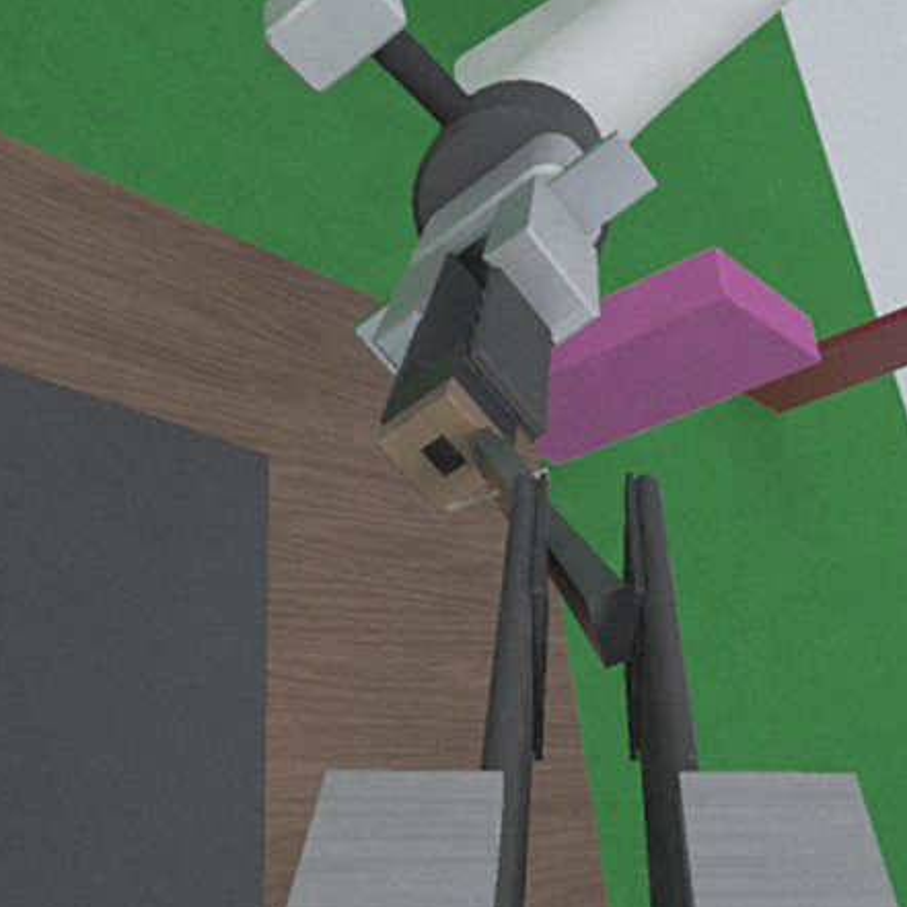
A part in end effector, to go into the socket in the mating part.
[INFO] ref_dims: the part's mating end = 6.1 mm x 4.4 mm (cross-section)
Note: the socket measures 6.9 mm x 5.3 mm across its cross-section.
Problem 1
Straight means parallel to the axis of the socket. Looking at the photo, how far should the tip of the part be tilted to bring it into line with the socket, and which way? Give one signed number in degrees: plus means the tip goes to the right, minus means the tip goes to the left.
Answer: 12.2°
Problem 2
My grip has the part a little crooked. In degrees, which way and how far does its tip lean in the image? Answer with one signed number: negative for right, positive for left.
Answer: 12.2°
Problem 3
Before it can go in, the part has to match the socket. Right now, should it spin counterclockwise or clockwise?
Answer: counterclockwise
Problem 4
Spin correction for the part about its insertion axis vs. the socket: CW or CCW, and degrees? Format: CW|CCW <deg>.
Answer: CCW 23.8
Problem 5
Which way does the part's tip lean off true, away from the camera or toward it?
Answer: Away
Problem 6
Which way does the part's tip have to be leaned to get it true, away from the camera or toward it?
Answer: Toward
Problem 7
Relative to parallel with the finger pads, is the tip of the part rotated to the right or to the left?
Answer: left
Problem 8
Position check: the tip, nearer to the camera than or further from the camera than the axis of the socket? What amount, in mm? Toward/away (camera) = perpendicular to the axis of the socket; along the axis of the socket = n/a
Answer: nearer, 5.1 mm
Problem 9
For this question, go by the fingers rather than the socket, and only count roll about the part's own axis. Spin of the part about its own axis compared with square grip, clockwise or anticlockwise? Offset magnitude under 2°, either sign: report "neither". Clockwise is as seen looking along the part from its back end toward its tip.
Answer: anticlockwise
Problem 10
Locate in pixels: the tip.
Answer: (481, 445)
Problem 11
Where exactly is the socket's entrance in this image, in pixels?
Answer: (443, 456)
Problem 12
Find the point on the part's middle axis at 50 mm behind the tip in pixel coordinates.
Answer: (551, 540)
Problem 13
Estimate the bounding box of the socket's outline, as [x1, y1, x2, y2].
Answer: [419, 434, 467, 477]
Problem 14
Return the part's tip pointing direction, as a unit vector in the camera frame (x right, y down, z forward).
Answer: [-0.26, -0.17, 0.95]
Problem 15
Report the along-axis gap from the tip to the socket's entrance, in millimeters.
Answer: 3.0 mm
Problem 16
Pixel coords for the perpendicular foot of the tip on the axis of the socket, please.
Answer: (441, 464)
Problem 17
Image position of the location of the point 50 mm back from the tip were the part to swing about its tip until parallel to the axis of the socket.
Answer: (450, 620)
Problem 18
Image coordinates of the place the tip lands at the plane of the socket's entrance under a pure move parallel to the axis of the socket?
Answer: (483, 437)
